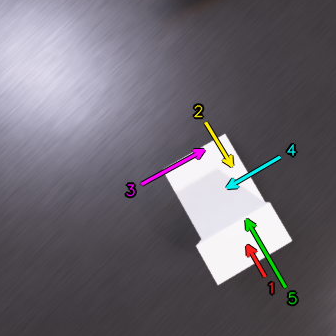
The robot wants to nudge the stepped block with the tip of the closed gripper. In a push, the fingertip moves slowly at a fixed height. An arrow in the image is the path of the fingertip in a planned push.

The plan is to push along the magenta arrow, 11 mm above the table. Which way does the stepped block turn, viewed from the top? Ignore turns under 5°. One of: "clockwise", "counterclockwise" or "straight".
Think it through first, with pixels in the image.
The push goes from (142, 183) to (203, 150).
In the image, it goes mostly right.
The center of mass is at (232, 219).
The push's line passes above the center of mass.
Pushing right, above the center of mass, turns it clockwise.
Answer: clockwise
